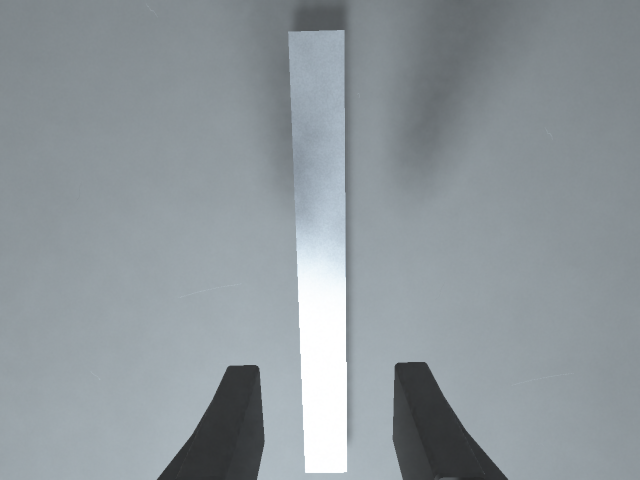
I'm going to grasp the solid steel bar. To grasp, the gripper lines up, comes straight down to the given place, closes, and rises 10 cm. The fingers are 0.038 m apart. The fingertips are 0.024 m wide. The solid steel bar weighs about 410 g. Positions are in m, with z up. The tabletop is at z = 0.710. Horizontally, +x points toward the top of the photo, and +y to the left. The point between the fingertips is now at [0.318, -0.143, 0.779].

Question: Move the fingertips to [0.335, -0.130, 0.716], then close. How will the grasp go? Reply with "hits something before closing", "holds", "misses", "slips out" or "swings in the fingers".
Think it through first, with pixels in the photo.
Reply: Open fingertips: [254, 278] and [337, 276]
Their height above the table: 0.006 m
Way in: a finger hits the solid steel bar at [345, 307].
Answer: hits something before closing
